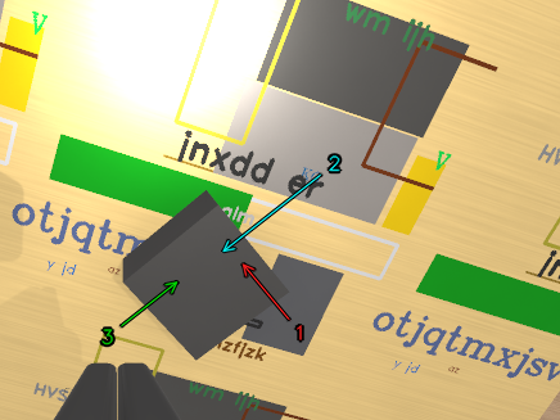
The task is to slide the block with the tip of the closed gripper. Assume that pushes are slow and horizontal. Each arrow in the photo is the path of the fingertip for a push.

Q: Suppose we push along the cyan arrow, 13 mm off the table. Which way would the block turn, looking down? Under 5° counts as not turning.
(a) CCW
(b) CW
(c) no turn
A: c
